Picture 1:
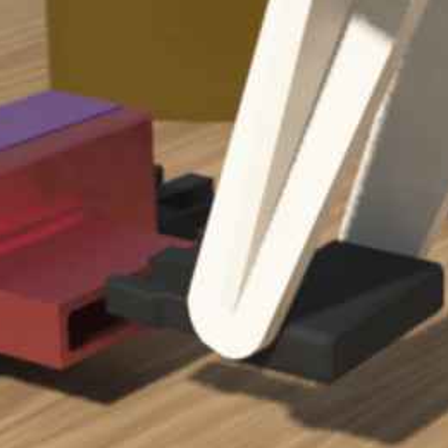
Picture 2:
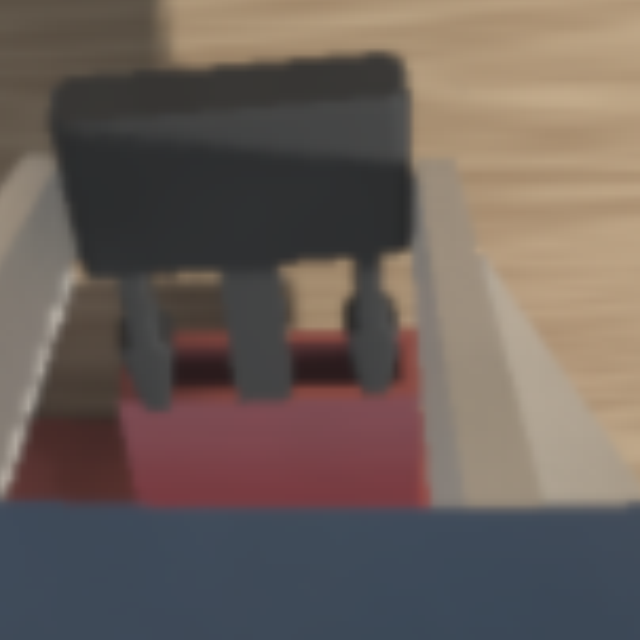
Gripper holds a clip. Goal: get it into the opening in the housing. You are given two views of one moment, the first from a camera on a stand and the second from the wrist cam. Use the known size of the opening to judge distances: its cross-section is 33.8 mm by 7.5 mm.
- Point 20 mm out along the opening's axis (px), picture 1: (222, 327)
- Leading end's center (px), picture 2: (265, 384)
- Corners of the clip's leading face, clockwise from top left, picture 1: (104, 279), (208, 223), (209, 256), (106, 314)
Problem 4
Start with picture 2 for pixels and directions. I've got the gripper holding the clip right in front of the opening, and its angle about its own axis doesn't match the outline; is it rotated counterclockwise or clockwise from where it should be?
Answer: It's rotated 2° counterclockwise from where it should be.
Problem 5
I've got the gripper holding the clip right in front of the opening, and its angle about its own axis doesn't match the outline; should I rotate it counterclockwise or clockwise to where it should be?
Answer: Rotate it 2° clockwise.
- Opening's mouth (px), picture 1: (131, 304)
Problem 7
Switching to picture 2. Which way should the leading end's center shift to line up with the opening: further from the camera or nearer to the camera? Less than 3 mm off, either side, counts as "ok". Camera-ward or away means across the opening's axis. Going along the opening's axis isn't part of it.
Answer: Further
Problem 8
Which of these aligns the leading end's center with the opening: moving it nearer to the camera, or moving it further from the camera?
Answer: Further
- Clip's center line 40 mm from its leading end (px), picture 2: (233, 138)
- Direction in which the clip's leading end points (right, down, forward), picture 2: [0.05, 0.83, 0.56]
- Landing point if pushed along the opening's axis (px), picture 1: (131, 260)
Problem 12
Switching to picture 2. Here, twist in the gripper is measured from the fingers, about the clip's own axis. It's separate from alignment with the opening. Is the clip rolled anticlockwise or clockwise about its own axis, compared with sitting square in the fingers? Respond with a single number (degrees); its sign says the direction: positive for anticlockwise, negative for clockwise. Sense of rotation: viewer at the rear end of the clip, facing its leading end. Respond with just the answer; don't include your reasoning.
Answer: 4
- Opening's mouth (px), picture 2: (270, 365)
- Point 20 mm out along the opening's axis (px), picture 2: (262, 259)
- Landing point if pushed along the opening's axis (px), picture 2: (267, 415)
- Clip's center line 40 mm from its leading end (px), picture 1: (354, 314)
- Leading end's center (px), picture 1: (158, 267)
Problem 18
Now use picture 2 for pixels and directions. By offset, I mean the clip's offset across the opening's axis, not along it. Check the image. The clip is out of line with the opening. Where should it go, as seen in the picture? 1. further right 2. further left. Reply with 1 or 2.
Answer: 1
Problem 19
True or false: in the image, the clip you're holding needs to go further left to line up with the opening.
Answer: False
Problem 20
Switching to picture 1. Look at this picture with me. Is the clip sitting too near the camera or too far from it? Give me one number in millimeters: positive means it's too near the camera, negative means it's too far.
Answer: +3.2 mm
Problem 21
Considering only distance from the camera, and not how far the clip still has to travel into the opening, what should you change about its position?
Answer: Move it farther from the camera
